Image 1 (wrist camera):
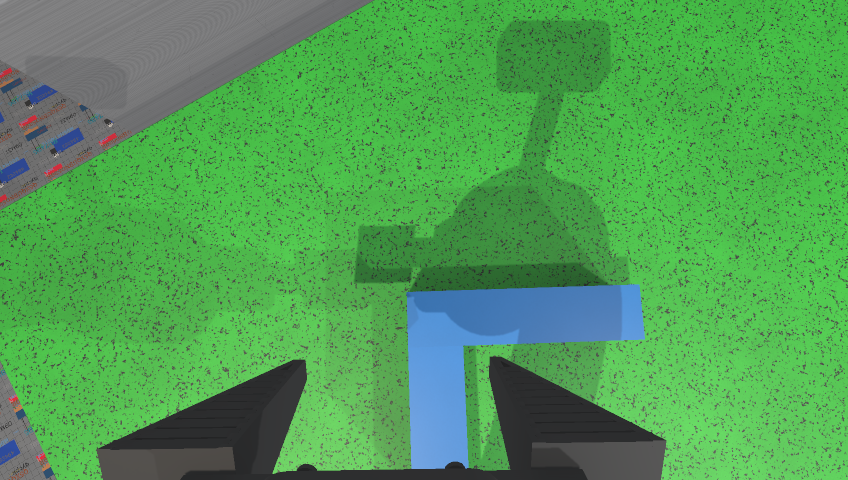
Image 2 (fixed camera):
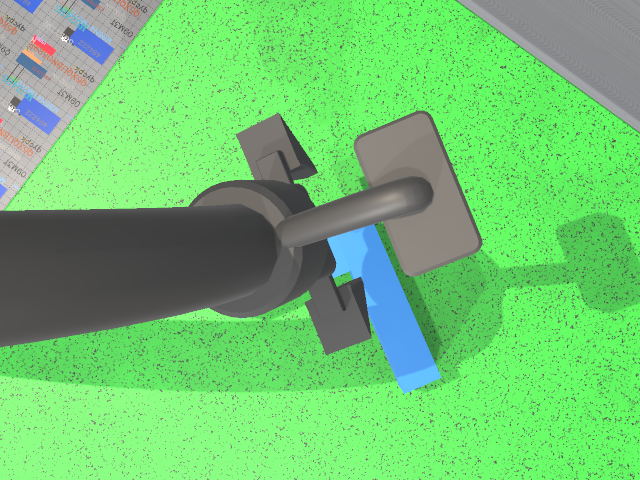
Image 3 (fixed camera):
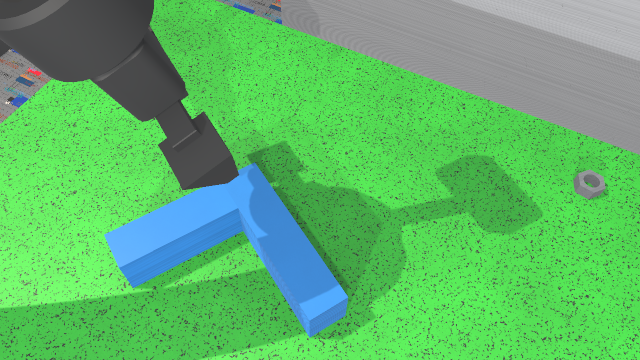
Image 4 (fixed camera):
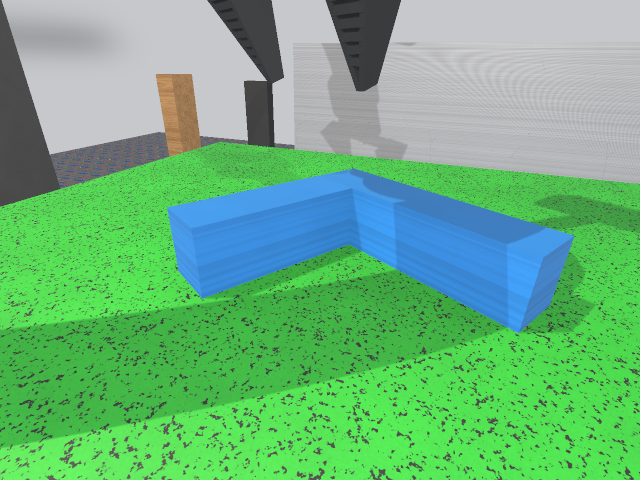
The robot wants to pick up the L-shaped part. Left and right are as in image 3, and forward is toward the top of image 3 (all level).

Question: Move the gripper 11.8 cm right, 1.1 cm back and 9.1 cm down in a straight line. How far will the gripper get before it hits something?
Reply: About 13.3 cm
